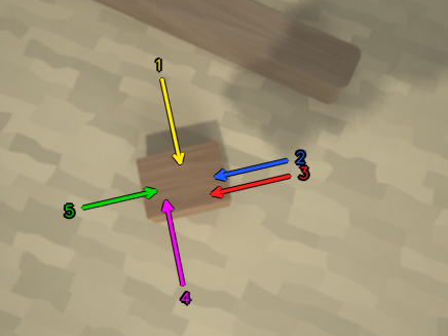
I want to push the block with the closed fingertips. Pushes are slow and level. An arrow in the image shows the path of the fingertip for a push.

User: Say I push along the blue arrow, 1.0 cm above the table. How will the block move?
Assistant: It slides along with almost no turn.
